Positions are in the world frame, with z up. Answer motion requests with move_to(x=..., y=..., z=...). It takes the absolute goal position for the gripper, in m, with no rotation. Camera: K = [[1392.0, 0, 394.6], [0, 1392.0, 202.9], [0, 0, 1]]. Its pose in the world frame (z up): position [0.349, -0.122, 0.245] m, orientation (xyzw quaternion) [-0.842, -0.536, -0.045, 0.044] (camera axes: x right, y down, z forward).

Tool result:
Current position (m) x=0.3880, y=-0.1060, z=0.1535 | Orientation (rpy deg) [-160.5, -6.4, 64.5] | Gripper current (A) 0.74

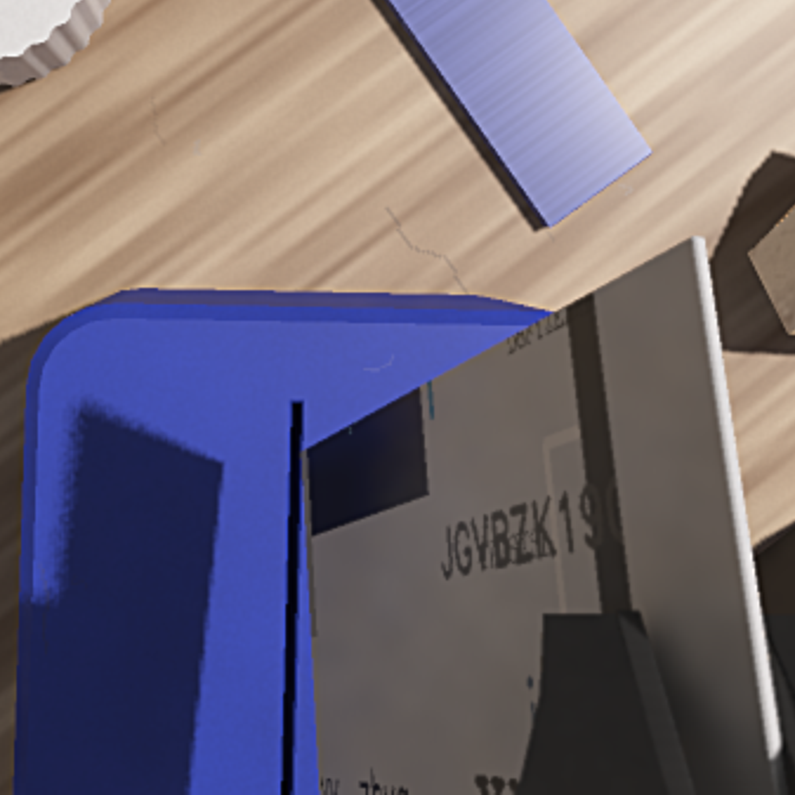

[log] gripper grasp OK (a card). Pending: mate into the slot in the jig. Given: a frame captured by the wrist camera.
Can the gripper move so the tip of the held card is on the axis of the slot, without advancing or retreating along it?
move_to(x=0.3856, y=-0.1065, z=0.1535)
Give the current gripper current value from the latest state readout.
0.74 A
